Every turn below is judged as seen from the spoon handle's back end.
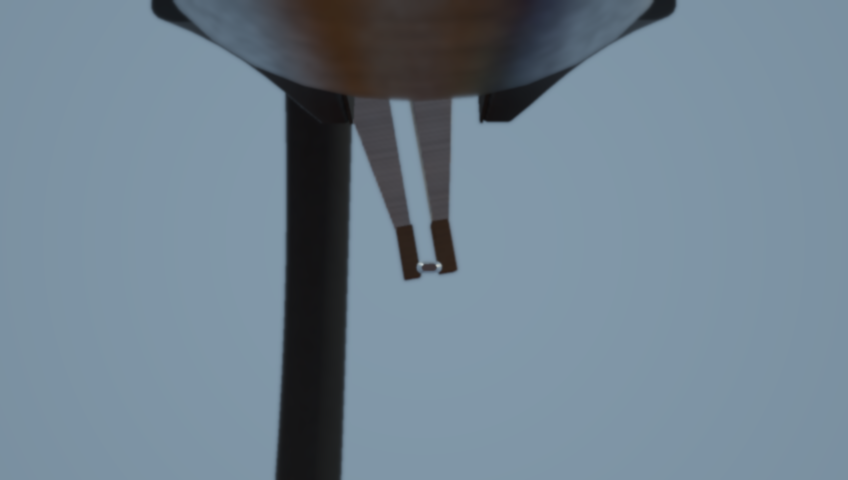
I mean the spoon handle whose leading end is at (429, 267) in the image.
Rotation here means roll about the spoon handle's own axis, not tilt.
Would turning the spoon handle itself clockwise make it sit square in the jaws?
yes

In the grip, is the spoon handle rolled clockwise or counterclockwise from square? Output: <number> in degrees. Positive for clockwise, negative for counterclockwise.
-8
